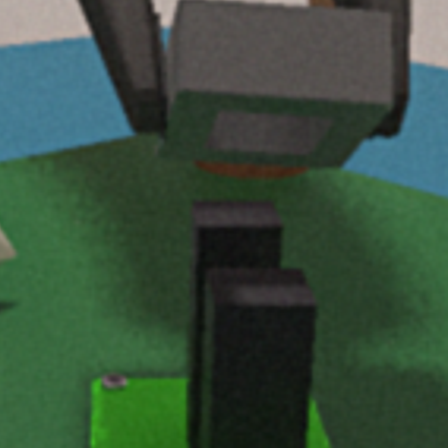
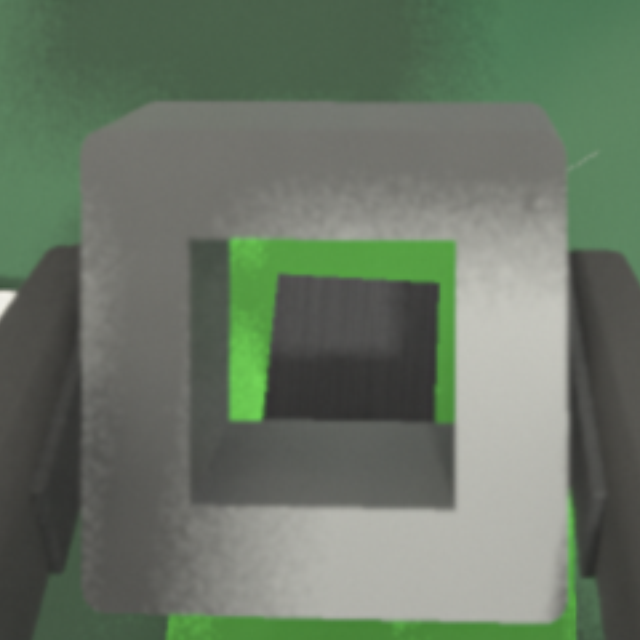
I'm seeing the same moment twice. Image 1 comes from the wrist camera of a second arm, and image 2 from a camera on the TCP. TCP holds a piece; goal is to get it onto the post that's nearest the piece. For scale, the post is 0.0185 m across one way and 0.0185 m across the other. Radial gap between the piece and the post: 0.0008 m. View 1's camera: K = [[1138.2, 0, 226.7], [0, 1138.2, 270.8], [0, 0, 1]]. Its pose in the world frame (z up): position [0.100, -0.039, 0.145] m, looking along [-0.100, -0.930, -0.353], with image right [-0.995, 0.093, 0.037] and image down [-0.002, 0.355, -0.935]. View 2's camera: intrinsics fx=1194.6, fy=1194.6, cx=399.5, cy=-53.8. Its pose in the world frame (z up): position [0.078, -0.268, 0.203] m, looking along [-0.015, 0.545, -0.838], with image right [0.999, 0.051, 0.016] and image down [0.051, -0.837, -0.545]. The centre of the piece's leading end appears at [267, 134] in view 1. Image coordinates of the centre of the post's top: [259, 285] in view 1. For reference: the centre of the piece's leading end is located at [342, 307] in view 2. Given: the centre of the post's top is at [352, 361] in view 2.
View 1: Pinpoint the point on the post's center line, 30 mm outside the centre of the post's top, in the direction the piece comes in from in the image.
[267, 127]
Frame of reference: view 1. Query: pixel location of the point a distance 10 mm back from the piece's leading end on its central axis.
[267, 81]
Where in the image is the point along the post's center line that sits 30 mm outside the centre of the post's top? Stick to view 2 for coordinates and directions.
[346, 275]
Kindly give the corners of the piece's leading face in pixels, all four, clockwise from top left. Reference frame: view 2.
[138, 101], [548, 102], [550, 517], [139, 510]
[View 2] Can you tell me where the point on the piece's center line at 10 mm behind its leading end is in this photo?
[330, 345]
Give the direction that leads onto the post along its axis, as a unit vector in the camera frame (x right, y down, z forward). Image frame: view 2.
[-0.02, 0.55, 0.84]
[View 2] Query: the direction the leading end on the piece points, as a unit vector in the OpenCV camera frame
[0.05, 0.00, 1.00]
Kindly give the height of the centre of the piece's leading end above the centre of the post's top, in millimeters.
28
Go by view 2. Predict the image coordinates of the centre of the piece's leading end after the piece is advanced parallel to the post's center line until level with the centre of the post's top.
[349, 383]
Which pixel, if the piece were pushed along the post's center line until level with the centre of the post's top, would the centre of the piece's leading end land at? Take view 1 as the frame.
[259, 280]
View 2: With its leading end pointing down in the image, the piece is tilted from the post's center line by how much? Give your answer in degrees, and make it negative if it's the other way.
-32.9
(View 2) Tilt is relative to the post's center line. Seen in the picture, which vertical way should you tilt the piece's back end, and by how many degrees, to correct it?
Up, 32.9°
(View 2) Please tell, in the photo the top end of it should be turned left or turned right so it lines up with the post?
right
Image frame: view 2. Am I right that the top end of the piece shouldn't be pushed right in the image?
No
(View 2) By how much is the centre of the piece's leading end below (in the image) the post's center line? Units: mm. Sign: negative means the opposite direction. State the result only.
2
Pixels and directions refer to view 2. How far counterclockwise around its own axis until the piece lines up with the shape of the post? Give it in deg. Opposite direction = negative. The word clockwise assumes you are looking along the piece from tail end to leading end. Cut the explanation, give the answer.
-2.6
